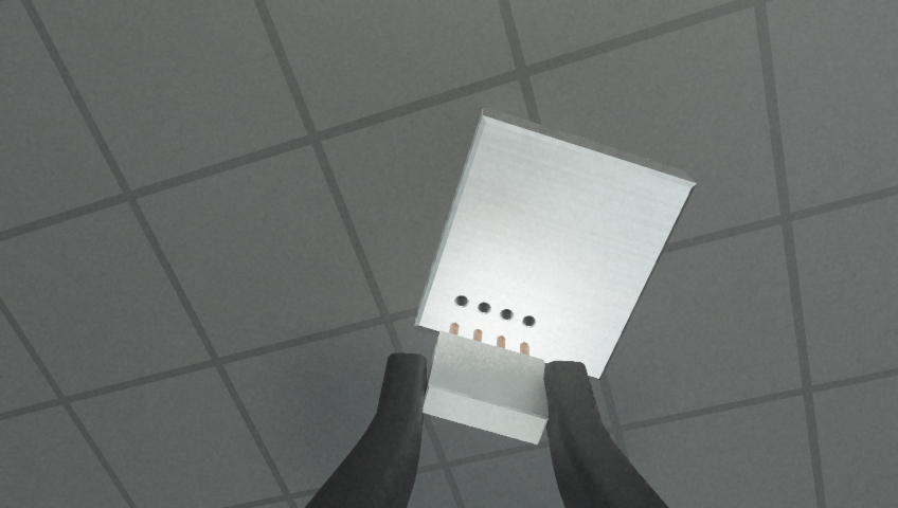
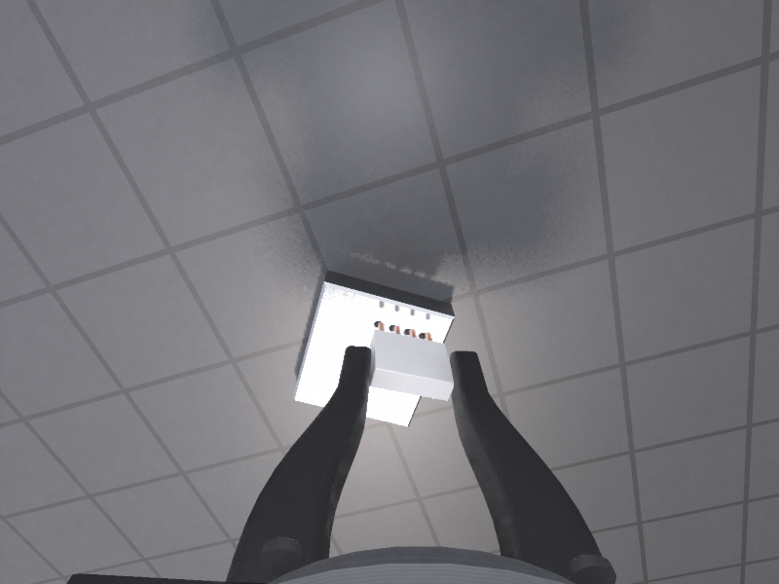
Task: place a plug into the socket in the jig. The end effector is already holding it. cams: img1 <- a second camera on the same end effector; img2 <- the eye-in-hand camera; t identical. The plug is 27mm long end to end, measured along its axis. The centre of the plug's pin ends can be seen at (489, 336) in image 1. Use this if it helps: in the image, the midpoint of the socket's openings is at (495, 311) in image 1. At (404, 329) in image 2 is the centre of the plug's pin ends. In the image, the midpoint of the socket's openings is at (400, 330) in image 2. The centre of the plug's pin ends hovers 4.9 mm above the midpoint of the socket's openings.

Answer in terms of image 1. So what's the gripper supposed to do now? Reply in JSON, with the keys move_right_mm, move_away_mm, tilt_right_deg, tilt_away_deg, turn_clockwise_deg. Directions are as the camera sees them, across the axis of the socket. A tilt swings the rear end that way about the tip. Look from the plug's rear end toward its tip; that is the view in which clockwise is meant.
{"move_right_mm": 1.2, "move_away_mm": -3.2, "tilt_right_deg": 2, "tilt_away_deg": 1, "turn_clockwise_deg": 2}

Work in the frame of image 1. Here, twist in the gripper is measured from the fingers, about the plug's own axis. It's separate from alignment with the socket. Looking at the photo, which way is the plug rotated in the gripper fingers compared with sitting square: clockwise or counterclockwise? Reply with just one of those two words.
clockwise

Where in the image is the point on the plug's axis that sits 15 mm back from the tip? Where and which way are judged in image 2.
(408, 357)

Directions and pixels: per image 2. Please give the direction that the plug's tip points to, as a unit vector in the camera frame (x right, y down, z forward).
[-0.03, -0.43, 0.90]

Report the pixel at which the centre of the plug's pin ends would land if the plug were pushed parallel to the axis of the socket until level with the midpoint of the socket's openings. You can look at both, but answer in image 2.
(404, 322)

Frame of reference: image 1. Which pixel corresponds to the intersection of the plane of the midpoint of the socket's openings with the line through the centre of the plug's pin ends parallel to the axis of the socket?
(489, 324)

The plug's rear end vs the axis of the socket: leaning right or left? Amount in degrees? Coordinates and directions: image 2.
1.9° right

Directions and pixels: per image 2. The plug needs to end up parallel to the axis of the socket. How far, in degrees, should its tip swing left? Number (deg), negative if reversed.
-1.9
